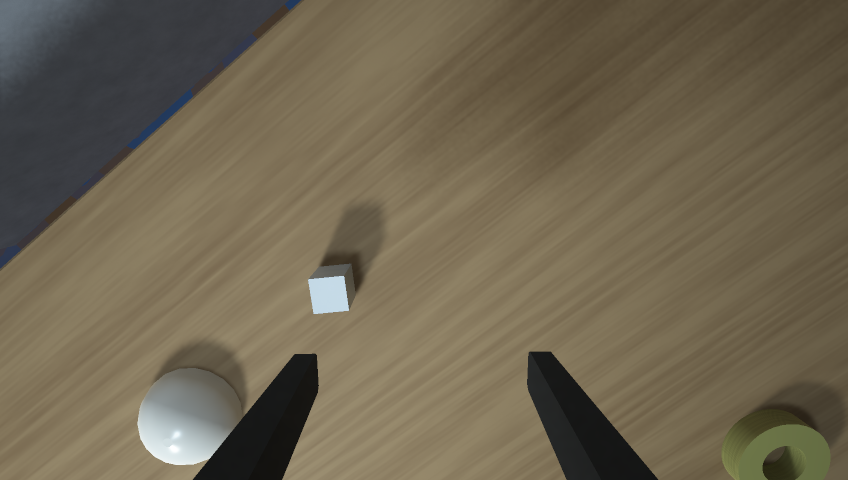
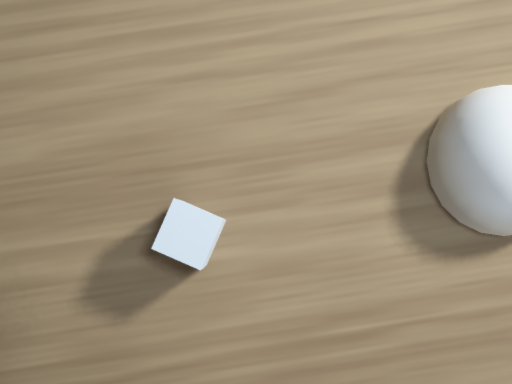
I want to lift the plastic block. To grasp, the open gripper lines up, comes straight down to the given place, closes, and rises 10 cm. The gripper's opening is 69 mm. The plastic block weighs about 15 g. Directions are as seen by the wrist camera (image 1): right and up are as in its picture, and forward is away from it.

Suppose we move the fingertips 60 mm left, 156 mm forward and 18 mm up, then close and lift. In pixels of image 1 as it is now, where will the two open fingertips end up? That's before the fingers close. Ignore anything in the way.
[285, 275] and [386, 274]

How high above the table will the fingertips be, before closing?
10 mm

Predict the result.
It's held firmly, and lifts cleanly.

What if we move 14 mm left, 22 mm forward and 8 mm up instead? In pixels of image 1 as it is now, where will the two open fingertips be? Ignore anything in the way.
[294, 332] and [476, 330]

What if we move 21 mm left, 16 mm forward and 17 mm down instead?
[271, 405] and [460, 403]

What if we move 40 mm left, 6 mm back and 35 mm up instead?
[187, 264] and [406, 262]

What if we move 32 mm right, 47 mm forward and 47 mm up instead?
[418, 230] and [576, 228]
